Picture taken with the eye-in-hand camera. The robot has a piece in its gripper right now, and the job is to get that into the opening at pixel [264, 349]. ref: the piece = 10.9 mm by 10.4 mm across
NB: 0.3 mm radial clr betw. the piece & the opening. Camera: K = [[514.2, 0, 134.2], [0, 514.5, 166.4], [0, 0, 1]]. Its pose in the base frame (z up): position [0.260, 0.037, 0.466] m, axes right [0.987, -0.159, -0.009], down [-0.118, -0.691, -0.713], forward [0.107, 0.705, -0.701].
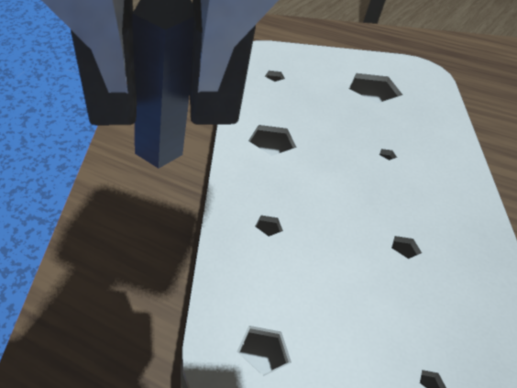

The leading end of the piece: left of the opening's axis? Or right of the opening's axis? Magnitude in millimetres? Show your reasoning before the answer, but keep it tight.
Tip at [158, 148], opening at [264, 349]
Gap along the axis ≈ 36.7 mm
Pushed straight in, it lands at [155, 245]
Its miss has a component of 123.1 px left
Scale that way ≈ 3.93 px/mm
Offset = 123.1 / 3.93 = 31.3 mm
Answer: 31.3 mm left
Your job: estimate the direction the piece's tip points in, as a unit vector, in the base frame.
[0.03, 0.19, -0.98]
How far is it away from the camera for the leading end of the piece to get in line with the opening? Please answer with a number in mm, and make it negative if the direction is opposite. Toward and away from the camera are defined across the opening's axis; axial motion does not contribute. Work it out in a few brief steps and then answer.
Tip at [158, 148], opening at [264, 349]
Gap along the axis ≈ 36.7 mm
Pushed straight in, it lands at [155, 245]
Its miss has a component of 80.0 px farther from the camera
Scale that way ≈ 3.35 px/mm
Offset = 80.0 / 3.35 = 23.9 mm
Answer: -23.9
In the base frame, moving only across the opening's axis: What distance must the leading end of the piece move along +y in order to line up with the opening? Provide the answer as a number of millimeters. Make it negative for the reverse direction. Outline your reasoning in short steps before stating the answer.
Move right ≈ 31.3 mm, along [0.92, -0.38, 0.00]
Move farther from the camera ≈ -23.9 mm, along [0.38, 0.92, 0.00]
y: 31.3 × -0.38 + -23.9 × 0.92 = -33.9 mm
Answer: -33.9
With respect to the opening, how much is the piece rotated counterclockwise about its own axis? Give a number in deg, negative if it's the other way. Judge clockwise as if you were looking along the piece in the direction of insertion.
+10
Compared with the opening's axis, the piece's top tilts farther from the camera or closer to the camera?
Closer
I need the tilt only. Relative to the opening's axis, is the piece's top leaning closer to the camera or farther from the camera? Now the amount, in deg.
11° closer
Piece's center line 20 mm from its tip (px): [161, 87]
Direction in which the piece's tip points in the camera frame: [0.01, 0.57, 0.82]
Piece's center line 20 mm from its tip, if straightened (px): [161, 75]
